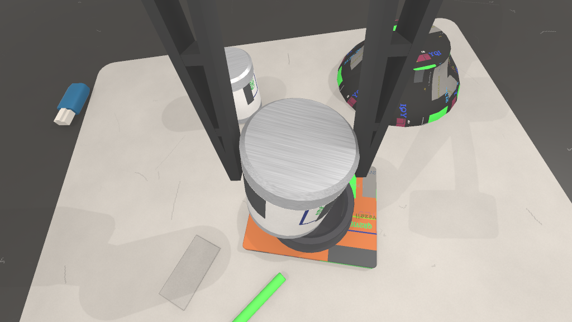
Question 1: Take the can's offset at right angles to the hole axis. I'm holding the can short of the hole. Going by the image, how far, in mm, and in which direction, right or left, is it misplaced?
13 mm, left

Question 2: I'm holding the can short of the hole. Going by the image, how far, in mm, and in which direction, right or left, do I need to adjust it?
13 mm, right

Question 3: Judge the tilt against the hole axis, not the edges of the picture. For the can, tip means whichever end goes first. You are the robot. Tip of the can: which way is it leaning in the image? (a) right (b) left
b

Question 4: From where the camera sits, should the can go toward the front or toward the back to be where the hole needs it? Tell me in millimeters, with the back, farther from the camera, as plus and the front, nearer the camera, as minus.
+15 mm

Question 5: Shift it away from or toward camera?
Away

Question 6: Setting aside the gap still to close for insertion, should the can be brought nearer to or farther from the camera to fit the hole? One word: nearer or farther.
farther
